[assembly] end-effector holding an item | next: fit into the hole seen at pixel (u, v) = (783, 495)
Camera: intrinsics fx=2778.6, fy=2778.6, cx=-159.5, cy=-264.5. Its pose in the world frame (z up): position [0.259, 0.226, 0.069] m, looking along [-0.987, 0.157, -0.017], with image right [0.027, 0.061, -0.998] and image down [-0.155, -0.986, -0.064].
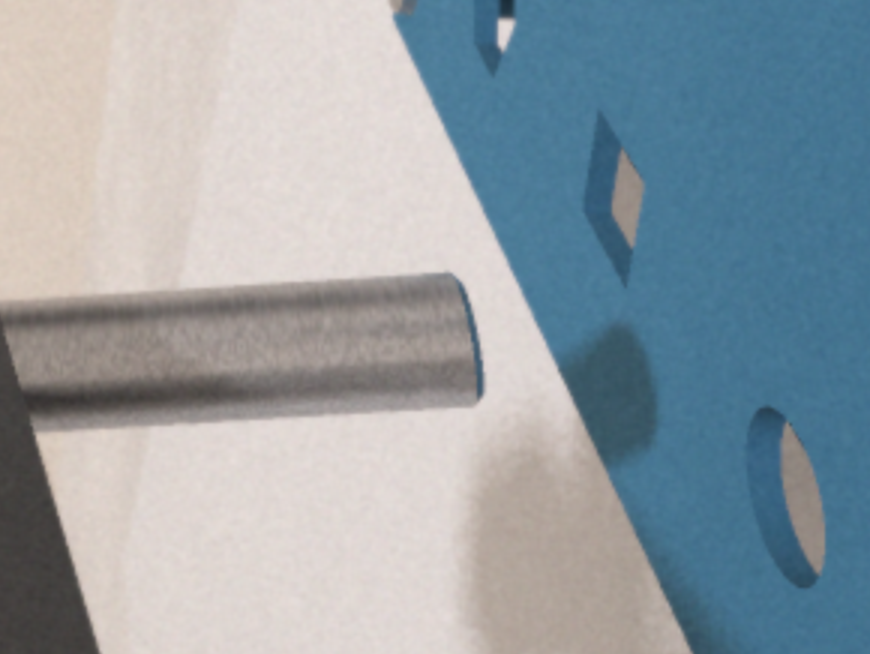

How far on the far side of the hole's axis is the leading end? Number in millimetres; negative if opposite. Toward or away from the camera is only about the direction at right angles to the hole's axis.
+10.0
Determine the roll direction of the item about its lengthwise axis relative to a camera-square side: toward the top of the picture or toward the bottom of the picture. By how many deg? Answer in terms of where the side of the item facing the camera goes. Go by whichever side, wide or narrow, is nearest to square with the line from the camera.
Down, 28°
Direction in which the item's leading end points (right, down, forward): [0.99, -0.08, -0.08]
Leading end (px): [469, 337]
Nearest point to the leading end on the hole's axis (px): [517, 479]
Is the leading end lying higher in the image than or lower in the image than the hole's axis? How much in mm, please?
Higher, 7.2 mm
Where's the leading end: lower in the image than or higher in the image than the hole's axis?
Higher
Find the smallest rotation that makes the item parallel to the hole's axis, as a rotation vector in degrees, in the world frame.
[-7, 7, 0]
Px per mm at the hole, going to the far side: 7.1
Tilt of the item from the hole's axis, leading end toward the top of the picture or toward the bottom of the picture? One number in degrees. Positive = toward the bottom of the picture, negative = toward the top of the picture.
-7
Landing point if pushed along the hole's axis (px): [716, 352]
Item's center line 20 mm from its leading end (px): [108, 360]
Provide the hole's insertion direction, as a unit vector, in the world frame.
[0.00, 0.00, -1.00]
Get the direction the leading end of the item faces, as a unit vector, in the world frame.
[0.12, 0.13, -0.98]
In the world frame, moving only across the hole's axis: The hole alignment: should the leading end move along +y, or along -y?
-y
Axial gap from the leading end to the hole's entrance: 13.8 mm
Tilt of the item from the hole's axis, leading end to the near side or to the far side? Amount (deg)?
Near side, 7°
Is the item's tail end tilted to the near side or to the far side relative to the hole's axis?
Far side
